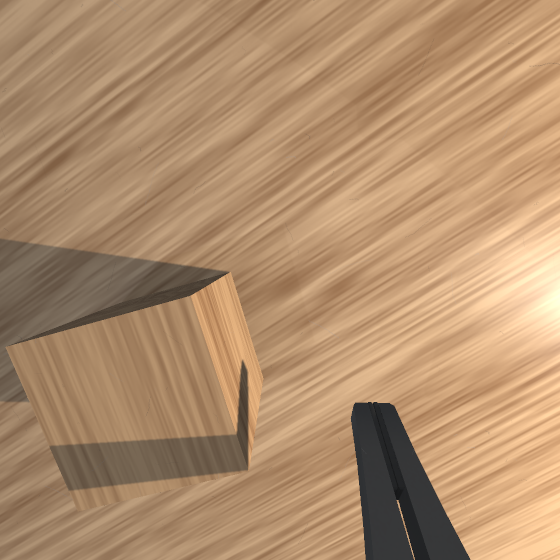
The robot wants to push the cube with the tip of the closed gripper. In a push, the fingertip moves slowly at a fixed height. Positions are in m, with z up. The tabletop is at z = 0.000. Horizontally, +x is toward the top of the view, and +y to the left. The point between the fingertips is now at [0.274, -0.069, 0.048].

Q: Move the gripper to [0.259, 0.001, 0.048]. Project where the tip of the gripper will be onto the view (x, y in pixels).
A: [166, 446]

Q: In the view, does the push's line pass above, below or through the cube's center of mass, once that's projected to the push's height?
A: Below it

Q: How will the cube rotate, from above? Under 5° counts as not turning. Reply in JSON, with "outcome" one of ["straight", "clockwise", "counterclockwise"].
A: {"outcome": "clockwise"}
